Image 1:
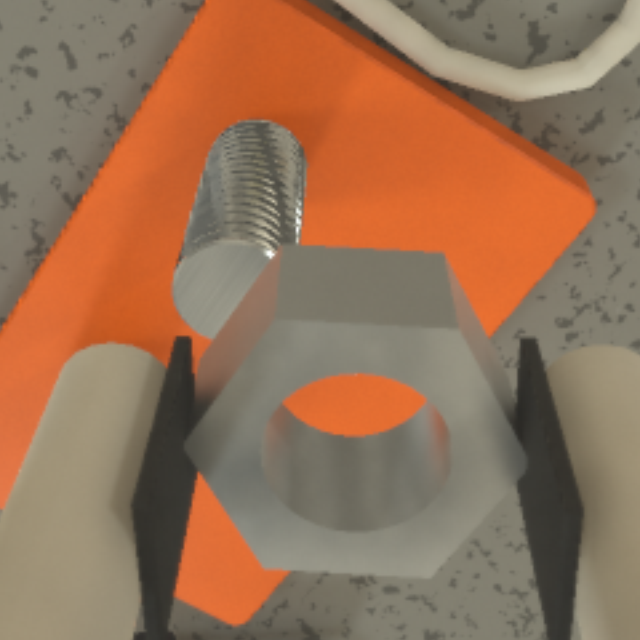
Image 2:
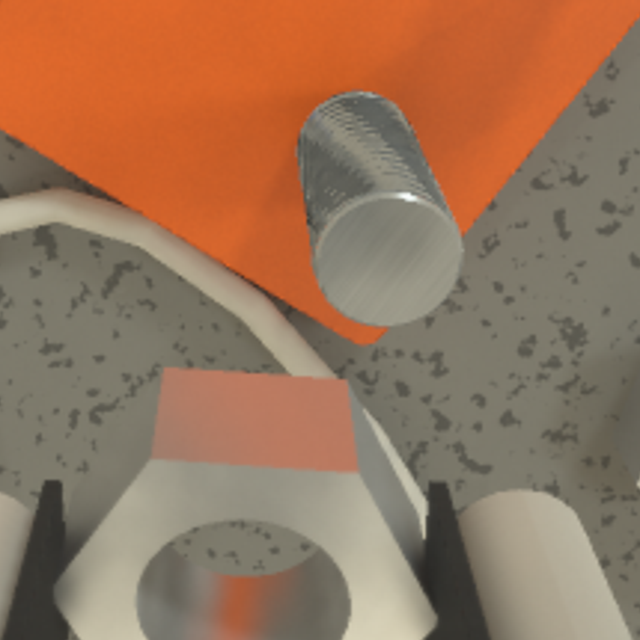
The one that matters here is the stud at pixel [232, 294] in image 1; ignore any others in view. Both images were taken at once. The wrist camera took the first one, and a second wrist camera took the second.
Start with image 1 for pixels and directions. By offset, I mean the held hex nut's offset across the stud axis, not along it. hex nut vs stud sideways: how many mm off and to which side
17.3 mm, right
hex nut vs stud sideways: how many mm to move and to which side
17.3 mm, left
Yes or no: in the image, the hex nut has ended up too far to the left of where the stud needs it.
No
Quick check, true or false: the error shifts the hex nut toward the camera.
True
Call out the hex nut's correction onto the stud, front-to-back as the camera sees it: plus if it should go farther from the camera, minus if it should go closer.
+14.2 mm
